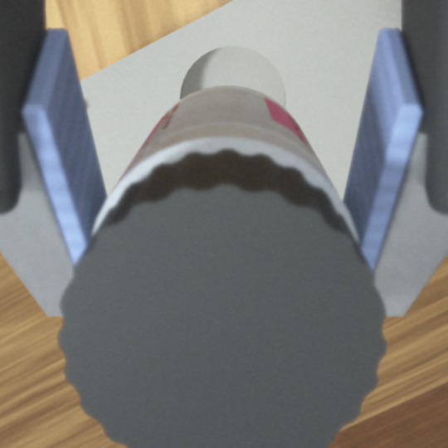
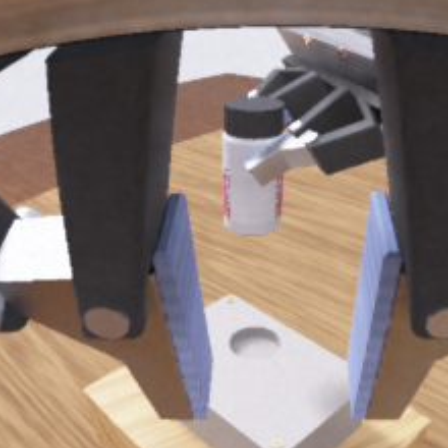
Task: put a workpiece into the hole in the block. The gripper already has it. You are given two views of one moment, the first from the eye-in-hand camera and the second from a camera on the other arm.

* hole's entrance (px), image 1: [232, 101]
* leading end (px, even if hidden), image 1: [227, 166]
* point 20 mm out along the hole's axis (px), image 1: [231, 112]
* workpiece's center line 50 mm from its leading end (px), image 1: [223, 305]
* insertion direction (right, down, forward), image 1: [0.02, -0.32, 0.95]
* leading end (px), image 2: [252, 224]
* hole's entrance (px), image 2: [254, 342]
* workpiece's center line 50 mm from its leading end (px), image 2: [253, 118]
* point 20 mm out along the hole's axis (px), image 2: [254, 312]
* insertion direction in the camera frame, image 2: [-0.03, 0.77, 0.64]
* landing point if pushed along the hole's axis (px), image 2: [253, 343]
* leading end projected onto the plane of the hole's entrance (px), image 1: [235, 104]
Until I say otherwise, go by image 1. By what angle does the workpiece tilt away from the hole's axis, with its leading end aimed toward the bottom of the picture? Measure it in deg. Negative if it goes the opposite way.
0.0
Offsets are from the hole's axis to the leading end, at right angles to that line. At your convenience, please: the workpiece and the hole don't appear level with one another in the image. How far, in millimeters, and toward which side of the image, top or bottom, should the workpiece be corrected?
Toward the top, 0.9 mm
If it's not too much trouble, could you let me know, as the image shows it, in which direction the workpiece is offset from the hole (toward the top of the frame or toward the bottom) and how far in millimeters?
Toward the bottom of the frame, 0.9 mm
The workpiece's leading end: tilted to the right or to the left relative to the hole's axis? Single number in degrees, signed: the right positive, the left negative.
-1.2
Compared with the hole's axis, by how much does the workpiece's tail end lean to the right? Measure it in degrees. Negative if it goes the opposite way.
1.2
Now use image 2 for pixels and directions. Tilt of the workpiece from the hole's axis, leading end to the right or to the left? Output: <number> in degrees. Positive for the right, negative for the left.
-0.4
